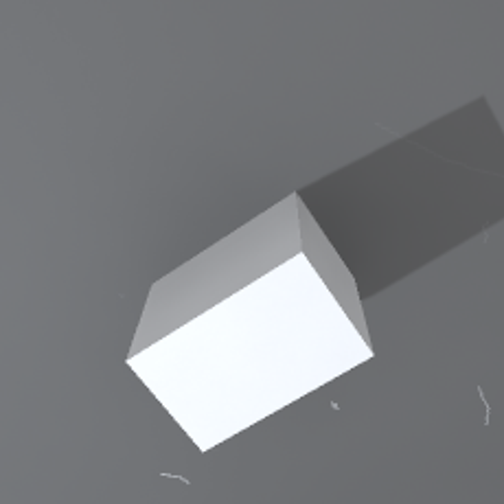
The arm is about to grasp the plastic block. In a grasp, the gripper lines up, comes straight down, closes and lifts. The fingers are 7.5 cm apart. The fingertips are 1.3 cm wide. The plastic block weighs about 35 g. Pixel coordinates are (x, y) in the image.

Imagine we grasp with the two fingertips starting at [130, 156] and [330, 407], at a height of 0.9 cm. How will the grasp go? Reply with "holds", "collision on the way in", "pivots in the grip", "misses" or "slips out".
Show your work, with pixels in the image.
Way in: clear.
The fingers overlap it by 2.9 cm from their tips.
Width at the pads: 2.5 cm
Once gripped, the pads press on it head-on.
Weight: about 35 g
Center of mass: [251, 316], 0.2 cm horizontally from the middle of where it's gripped
The pads can hold that.
Answer: holds
